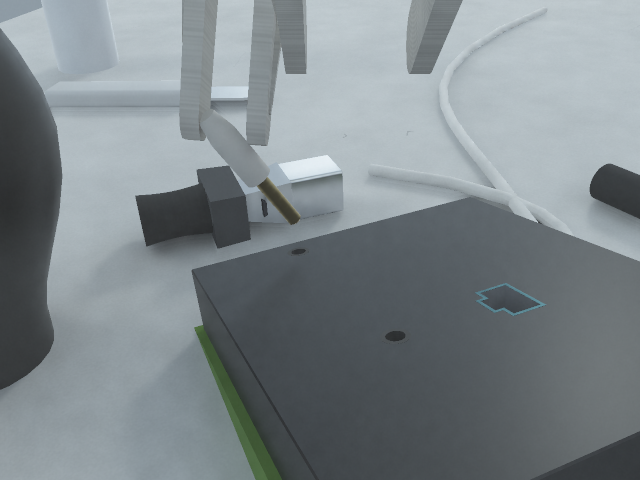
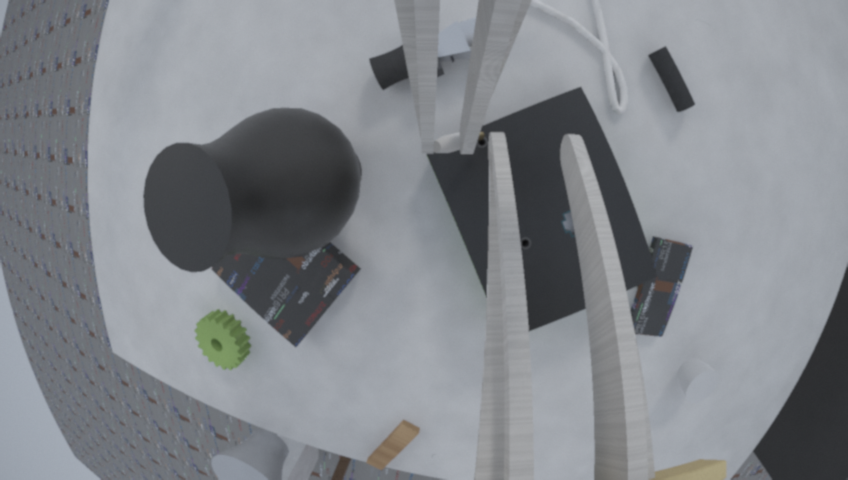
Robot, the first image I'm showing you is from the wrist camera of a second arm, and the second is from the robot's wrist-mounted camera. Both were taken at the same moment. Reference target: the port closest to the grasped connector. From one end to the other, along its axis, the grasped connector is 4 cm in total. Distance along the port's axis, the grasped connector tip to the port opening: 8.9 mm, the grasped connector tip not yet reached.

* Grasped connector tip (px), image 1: [295, 220]
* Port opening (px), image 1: [298, 251]
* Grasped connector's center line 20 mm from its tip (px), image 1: [253, 171]
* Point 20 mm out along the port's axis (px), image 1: [288, 184]
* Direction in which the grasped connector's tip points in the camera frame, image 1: [0.54, 0.63, 0.55]
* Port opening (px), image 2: [481, 141]
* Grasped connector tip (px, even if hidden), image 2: [481, 135]
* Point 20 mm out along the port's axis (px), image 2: [479, 133]
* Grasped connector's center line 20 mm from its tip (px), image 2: [461, 140]
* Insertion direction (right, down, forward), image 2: [0.20, -0.08, 0.98]
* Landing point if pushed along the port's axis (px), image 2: [482, 139]
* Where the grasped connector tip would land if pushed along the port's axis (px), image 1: [300, 249]
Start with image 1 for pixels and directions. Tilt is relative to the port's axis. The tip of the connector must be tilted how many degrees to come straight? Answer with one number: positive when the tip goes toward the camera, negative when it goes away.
+17°
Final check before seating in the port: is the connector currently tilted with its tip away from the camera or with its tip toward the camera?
It is tilted with its tip 17° away from the camera.
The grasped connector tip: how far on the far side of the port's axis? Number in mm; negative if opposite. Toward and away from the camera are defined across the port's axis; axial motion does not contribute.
1
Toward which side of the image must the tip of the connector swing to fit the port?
Left
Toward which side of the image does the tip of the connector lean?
Right
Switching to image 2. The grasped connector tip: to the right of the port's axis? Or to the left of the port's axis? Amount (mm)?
0 mm
